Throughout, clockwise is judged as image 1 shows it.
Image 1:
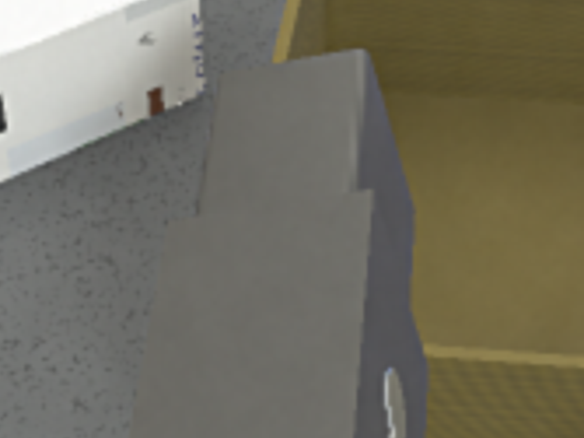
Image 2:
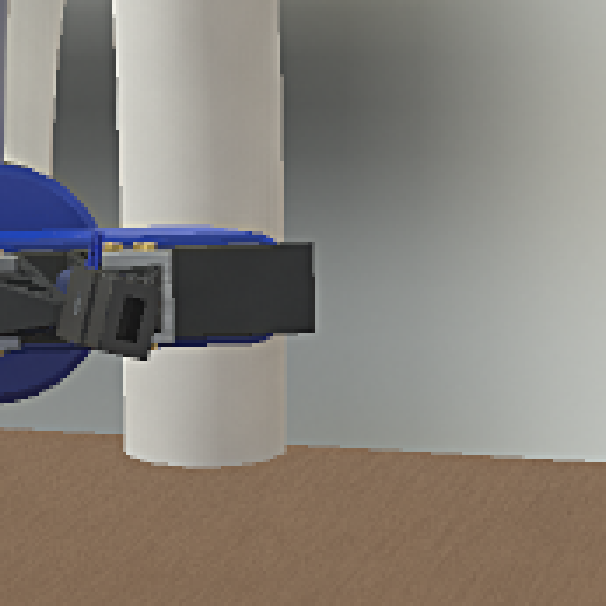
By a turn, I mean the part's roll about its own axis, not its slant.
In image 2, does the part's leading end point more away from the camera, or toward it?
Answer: Toward
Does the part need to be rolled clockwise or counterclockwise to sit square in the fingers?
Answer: Clockwise
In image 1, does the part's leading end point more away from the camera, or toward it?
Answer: Away
